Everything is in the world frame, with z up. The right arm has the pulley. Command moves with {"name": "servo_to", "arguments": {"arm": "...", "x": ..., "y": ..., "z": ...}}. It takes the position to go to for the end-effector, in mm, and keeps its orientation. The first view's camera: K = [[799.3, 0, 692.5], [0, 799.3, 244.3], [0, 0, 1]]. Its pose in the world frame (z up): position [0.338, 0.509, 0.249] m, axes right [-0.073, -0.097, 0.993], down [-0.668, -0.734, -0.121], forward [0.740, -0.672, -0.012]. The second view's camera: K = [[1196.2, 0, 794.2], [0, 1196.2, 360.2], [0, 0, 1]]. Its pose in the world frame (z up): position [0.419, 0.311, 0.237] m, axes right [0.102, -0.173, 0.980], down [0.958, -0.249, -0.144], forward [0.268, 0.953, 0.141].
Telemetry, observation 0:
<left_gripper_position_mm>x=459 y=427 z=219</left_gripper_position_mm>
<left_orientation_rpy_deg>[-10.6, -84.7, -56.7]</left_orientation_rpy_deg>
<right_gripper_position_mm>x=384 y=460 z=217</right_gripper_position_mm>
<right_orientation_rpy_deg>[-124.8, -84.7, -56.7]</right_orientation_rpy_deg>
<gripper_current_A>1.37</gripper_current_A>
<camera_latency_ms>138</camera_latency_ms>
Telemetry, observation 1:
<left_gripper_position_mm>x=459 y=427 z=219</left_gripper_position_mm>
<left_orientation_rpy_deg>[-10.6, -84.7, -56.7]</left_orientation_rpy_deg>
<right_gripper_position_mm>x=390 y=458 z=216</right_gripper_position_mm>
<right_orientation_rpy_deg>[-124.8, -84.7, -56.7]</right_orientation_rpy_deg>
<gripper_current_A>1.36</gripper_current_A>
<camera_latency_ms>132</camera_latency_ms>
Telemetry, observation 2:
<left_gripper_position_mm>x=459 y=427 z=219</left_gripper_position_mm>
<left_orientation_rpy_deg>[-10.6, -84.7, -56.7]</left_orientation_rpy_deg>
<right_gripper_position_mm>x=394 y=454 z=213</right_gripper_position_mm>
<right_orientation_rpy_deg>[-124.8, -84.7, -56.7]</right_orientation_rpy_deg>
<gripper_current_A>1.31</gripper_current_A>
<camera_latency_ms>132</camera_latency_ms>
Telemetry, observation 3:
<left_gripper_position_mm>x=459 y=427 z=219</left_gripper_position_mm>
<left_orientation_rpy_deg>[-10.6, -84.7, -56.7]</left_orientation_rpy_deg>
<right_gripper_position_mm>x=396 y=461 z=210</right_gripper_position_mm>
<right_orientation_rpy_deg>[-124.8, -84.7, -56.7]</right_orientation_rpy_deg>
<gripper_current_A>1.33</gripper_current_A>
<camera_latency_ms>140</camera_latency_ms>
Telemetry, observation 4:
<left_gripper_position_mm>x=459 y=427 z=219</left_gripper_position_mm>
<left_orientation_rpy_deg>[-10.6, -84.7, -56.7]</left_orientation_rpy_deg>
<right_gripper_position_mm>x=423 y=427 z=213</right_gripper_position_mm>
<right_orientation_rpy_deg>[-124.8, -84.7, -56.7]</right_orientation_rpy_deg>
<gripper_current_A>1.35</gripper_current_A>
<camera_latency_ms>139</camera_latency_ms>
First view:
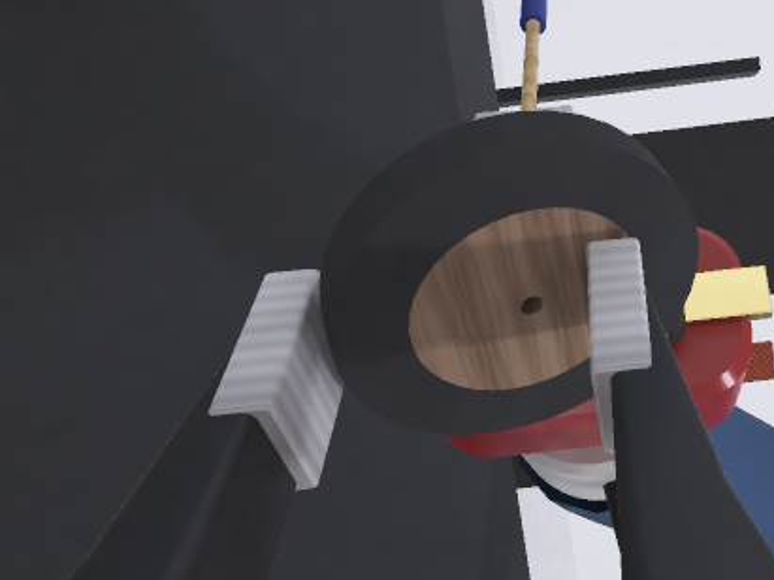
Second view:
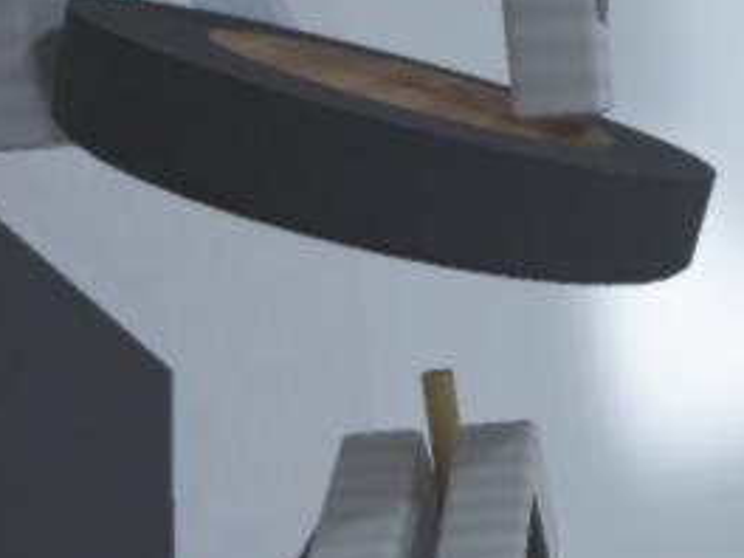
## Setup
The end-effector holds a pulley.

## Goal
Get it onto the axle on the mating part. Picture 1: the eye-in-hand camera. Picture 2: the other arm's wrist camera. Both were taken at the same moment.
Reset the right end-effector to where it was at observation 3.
{"name": "servo_to", "arguments": {"arm": "right", "x": 396, "y": 461, "z": 210}}
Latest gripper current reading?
1.35 A
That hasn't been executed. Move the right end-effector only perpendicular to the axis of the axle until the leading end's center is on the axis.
{"name": "servo_to", "arguments": {"arm": "right", "x": 423, "y": 427, "z": 214}}
